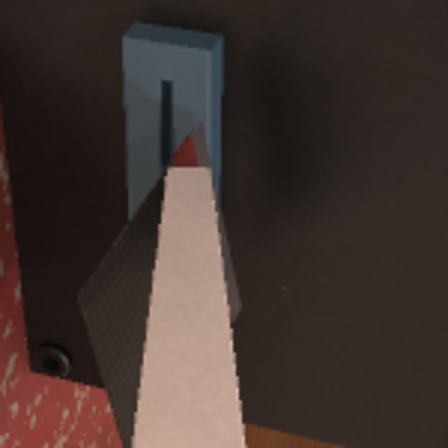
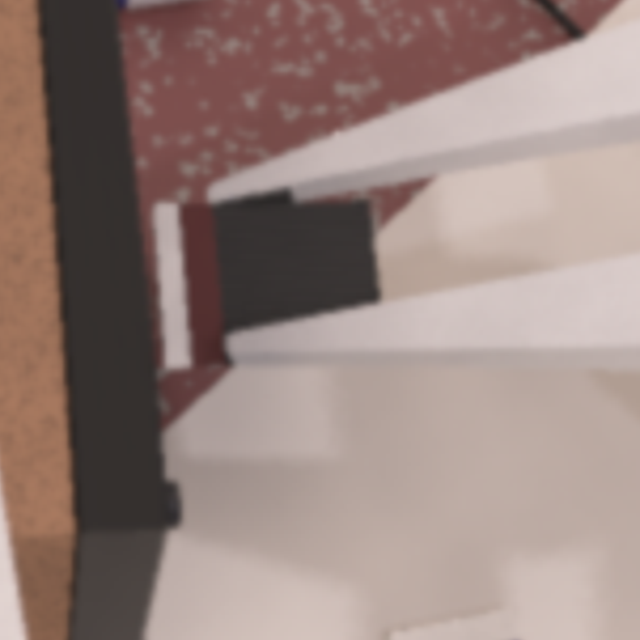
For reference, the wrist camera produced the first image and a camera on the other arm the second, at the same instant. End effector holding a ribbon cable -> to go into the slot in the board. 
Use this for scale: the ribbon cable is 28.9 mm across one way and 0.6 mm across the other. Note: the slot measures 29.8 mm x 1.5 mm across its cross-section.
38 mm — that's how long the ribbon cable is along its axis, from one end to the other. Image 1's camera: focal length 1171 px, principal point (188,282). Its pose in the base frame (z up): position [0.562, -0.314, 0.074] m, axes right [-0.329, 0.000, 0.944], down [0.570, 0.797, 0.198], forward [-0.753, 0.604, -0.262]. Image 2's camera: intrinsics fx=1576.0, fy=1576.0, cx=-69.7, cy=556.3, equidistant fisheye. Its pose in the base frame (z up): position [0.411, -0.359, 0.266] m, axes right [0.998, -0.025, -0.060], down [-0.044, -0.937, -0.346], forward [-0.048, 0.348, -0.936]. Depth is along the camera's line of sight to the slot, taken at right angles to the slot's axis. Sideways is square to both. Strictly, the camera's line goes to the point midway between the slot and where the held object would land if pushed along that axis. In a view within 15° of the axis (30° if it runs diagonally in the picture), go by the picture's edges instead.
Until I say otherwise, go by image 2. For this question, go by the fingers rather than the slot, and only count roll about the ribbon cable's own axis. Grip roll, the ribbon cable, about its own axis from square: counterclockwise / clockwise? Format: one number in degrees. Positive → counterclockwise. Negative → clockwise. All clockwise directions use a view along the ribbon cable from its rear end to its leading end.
12
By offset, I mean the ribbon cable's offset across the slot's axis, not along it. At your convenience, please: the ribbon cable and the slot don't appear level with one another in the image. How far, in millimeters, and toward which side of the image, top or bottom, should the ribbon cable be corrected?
Toward the bottom, 6 mm
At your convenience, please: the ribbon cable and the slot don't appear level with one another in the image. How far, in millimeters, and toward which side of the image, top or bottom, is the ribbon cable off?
Toward the top, 6 mm
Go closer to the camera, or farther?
Farther.
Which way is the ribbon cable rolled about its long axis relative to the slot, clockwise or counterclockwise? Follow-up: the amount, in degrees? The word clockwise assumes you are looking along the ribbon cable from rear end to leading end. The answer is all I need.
12° counterclockwise
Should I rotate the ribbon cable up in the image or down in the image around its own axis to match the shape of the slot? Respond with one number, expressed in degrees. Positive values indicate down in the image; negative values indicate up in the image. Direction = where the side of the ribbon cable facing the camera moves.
-12
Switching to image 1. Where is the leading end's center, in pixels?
(220,218)
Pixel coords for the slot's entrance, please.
(166,182)
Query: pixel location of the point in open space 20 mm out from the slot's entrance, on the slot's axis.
(110,266)
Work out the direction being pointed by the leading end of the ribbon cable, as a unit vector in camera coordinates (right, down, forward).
[0.33, -0.57, 0.75]
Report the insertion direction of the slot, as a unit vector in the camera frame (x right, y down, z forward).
[0.33, -0.57, 0.75]
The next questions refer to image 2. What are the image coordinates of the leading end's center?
(160,285)
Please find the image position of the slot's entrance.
(148,323)
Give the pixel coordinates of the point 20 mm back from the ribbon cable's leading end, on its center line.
(276,281)
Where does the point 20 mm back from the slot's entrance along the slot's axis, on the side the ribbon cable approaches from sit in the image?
(262,319)
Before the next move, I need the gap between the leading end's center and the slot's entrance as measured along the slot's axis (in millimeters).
2
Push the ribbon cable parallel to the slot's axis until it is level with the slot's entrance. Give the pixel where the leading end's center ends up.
(149,285)
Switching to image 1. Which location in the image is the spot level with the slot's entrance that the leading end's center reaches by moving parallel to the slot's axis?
(224,211)
